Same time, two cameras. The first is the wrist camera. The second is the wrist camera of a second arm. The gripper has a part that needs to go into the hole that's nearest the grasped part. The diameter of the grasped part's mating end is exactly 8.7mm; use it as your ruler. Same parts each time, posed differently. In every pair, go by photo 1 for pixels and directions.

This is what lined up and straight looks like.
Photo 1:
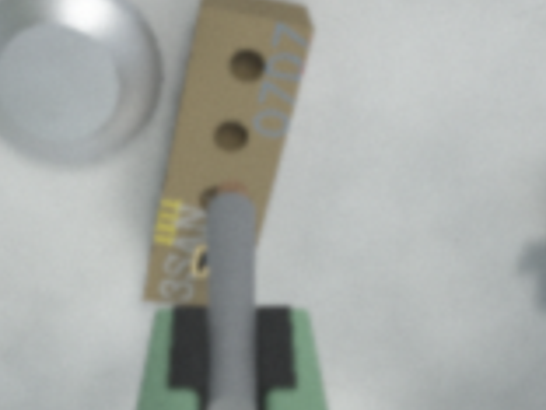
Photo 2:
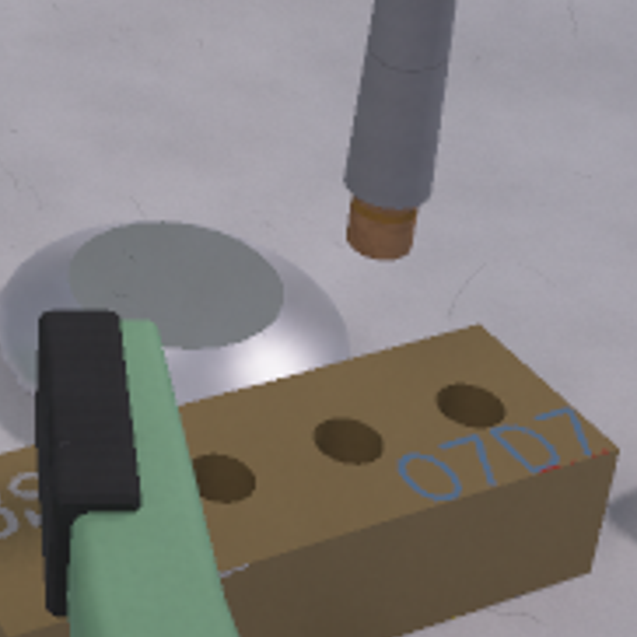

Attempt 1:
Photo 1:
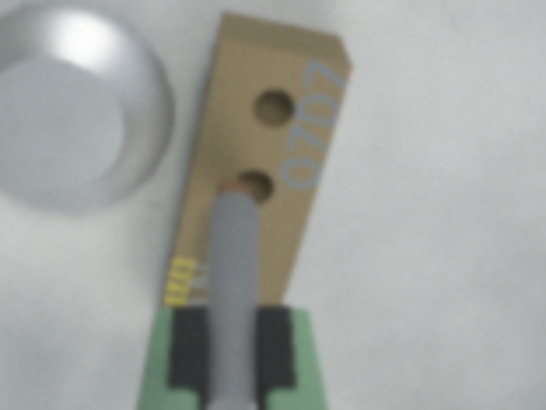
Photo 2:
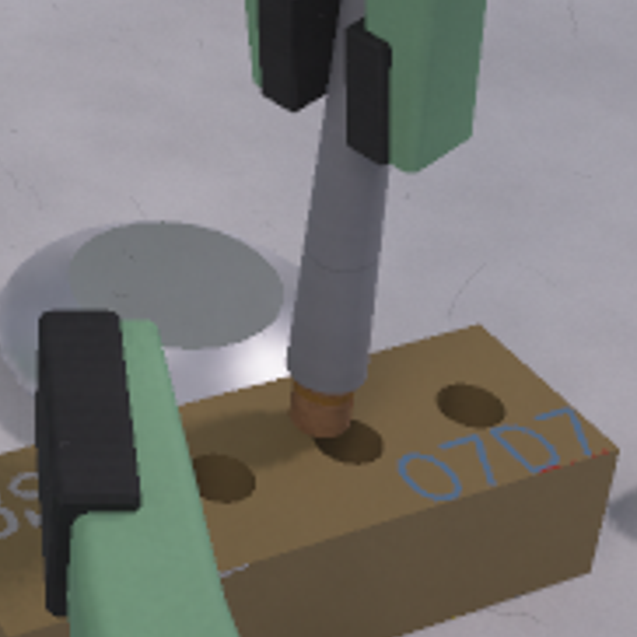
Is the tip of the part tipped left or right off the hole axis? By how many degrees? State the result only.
0°
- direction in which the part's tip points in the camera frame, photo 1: [0.04, -0.43, 0.90]

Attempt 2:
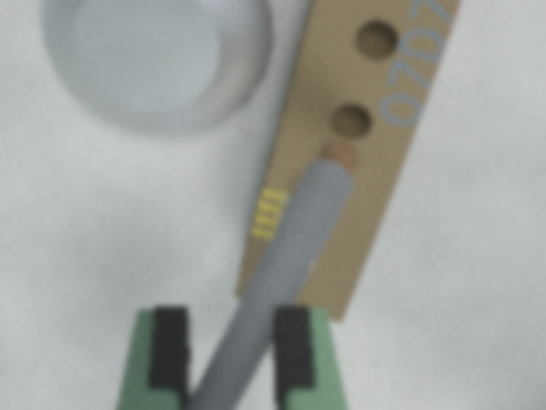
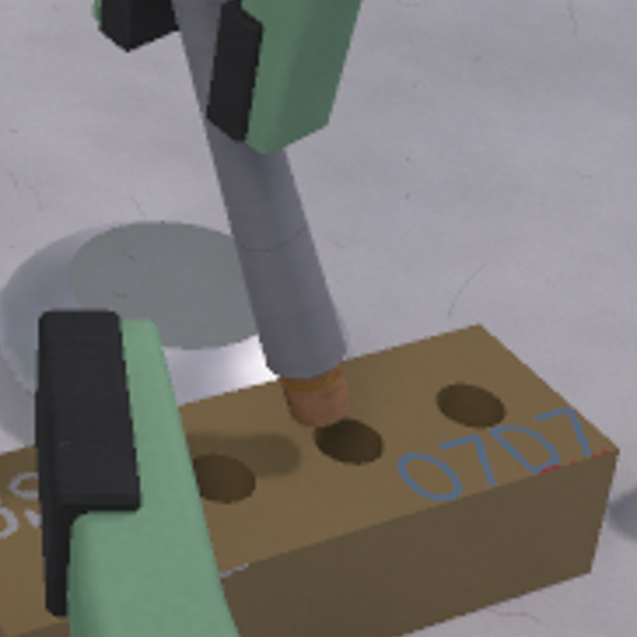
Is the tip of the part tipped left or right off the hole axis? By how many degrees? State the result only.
17° right
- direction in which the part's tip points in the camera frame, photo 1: [0.43, -0.62, 0.66]

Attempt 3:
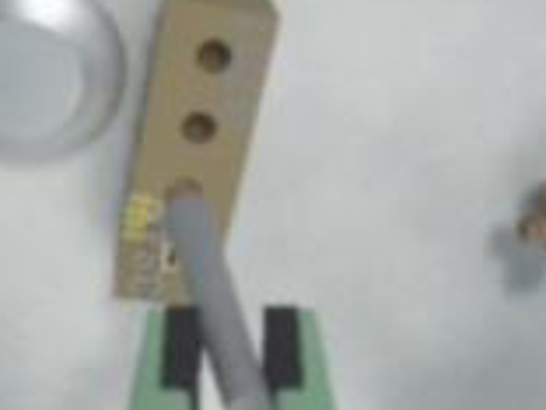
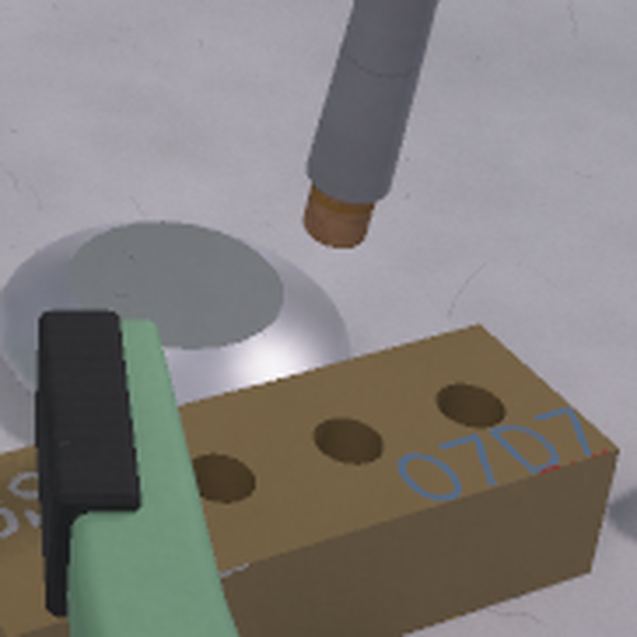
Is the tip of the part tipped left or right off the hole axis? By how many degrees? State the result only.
7° left
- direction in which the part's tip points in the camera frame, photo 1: [-0.17, -0.42, 0.89]

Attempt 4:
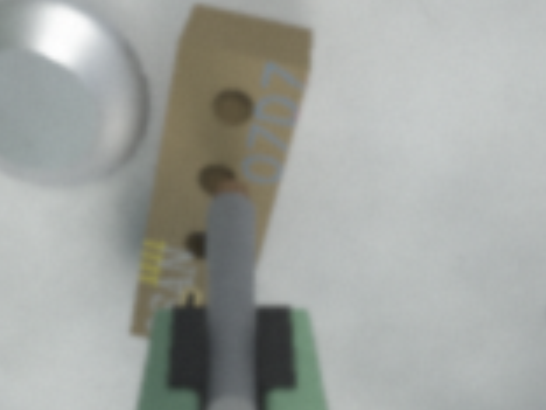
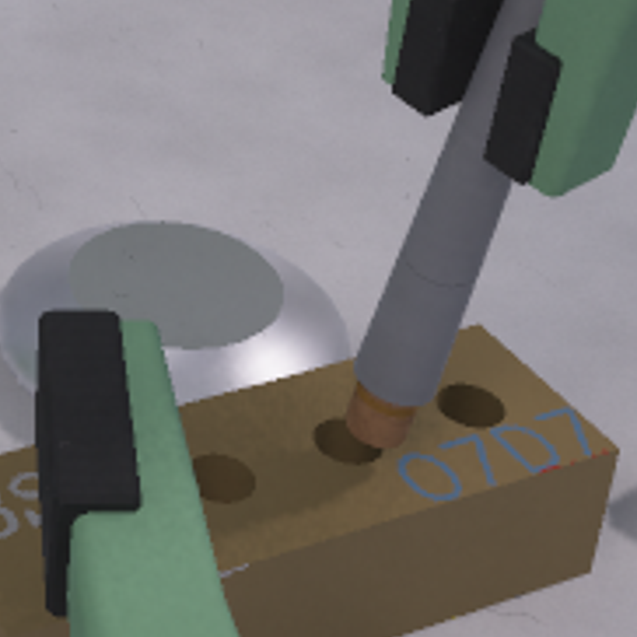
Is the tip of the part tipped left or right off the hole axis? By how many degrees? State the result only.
6° left
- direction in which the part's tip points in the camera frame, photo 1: [0.03, -0.42, 0.91]
